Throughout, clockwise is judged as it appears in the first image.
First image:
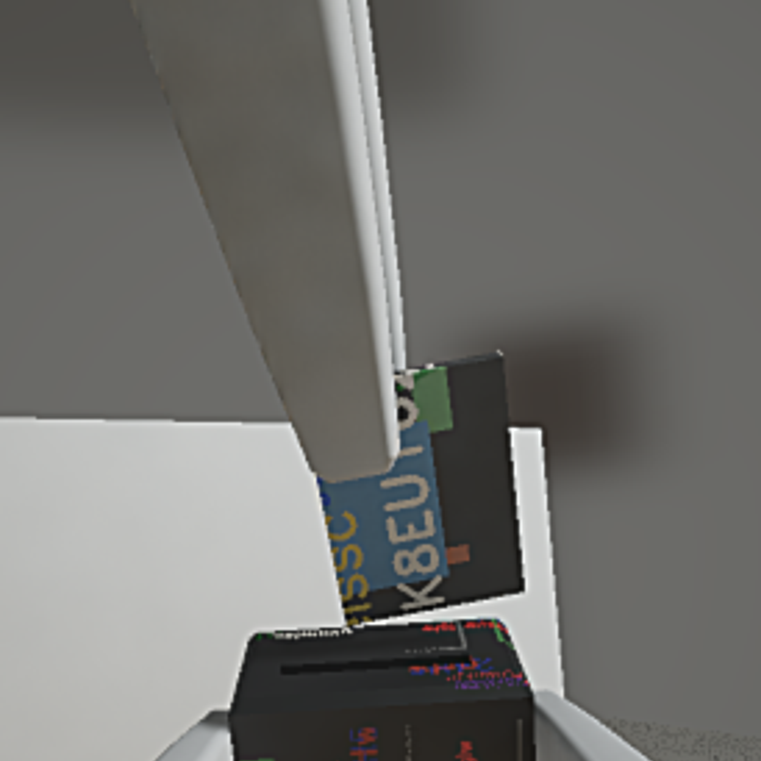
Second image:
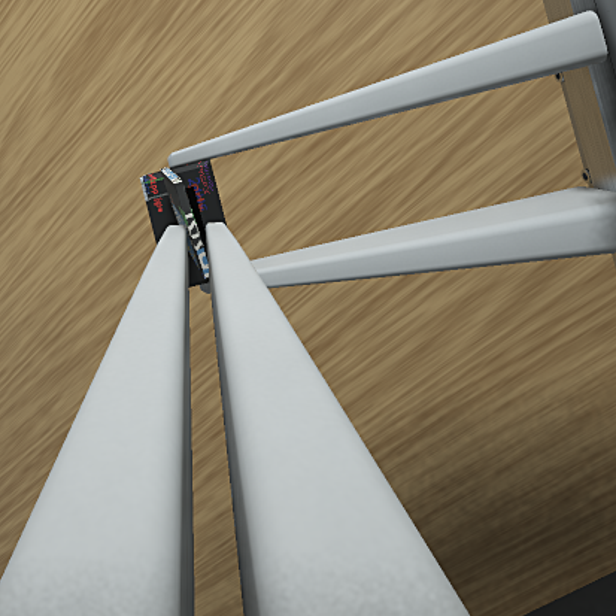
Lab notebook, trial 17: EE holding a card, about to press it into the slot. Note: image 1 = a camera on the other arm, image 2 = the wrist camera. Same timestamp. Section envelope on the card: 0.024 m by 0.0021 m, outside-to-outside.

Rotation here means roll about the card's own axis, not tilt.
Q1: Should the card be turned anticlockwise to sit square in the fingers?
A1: No
